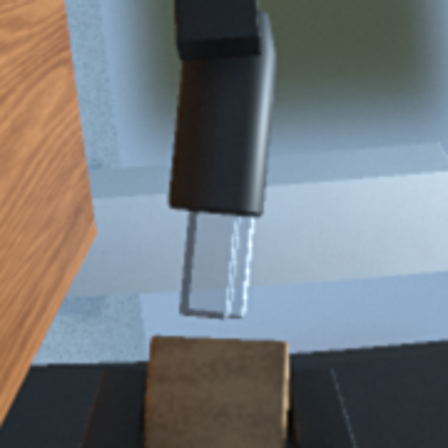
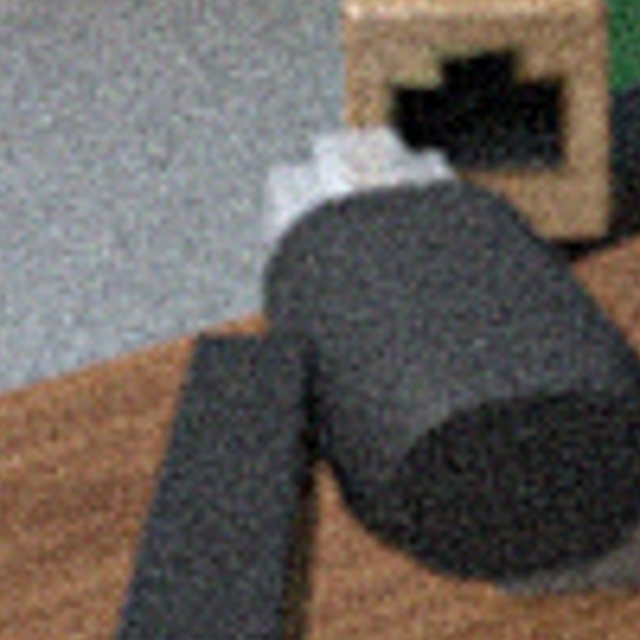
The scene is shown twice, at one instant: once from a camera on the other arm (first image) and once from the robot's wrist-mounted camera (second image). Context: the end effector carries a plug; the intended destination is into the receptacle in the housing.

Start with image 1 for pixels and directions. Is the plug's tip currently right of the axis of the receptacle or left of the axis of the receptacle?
Left
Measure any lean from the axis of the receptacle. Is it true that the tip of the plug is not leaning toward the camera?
Yes
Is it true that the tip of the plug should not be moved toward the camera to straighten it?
No
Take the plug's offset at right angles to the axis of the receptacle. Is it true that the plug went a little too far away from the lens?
Yes
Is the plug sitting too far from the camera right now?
Yes
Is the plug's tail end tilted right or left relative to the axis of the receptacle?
Right
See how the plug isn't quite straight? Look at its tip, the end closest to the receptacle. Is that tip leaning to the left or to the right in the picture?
Left
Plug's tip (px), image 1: (205, 313)
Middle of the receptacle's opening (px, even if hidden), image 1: (223, 346)
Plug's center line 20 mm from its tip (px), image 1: (218, 179)
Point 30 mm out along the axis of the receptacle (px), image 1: (233, 140)
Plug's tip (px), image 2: (354, 205)
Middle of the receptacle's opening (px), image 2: (478, 126)
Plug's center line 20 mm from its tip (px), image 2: (419, 312)
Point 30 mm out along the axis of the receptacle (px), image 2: (480, 314)
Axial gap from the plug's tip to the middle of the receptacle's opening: 0.58 cm
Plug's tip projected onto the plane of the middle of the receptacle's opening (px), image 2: (358, 173)
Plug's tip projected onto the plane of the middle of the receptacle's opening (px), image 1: (203, 352)
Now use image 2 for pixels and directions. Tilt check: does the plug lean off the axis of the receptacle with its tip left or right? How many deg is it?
14° left
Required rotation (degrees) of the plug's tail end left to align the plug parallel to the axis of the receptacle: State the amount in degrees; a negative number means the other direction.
14
